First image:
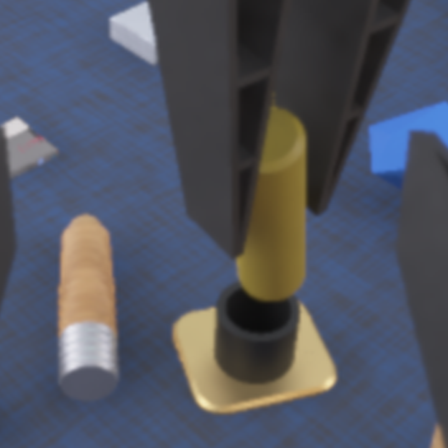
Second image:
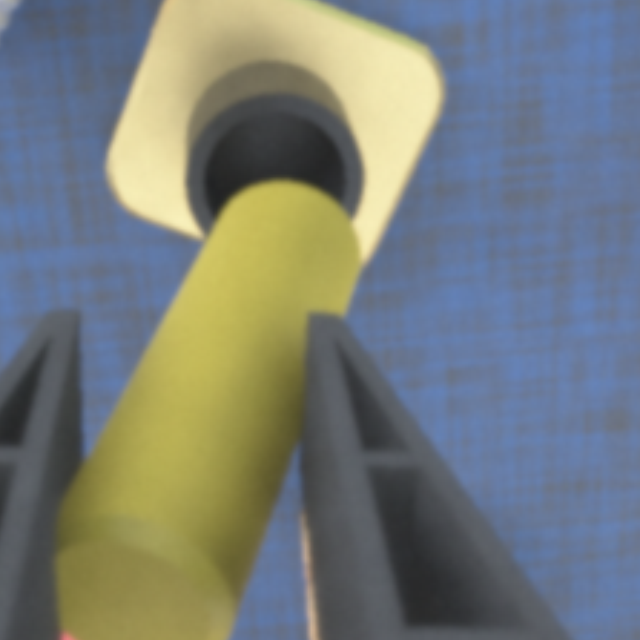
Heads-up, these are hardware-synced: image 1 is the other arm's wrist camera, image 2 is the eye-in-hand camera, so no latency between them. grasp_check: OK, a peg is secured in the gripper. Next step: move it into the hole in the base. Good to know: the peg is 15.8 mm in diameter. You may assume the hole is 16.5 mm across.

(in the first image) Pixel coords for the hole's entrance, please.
(258, 308)
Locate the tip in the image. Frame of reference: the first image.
(272, 273)
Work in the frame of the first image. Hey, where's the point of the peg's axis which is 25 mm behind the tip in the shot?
(268, 218)
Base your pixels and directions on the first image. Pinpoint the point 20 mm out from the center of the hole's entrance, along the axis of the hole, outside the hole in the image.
(264, 249)
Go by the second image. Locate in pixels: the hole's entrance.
(274, 183)
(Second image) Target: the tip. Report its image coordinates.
(290, 243)
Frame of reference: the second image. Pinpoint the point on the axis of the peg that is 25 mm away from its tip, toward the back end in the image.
(231, 375)
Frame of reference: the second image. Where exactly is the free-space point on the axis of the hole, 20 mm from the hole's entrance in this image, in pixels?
(284, 244)
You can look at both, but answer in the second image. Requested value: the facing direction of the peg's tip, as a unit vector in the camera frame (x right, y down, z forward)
[0.27, -0.57, 0.77]
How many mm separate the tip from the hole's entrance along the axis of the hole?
13.5 mm
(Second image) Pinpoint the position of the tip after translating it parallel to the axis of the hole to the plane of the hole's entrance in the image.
(283, 202)
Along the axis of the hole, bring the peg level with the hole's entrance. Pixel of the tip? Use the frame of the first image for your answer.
(267, 312)
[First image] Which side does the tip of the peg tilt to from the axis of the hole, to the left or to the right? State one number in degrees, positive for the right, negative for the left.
+5
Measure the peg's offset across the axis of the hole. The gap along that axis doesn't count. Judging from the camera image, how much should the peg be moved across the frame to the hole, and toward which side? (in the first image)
2.4 mm toward the left
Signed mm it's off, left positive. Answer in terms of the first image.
-2.4 mm
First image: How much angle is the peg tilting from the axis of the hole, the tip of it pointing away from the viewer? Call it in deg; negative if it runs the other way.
+18
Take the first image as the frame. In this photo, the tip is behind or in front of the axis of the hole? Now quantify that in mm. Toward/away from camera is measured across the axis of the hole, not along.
1.0 mm in front
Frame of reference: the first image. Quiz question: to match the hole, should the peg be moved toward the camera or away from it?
Away from it
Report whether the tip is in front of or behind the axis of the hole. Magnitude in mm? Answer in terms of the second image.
2.5 mm behind
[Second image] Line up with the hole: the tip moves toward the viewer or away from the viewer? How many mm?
2.5 mm toward
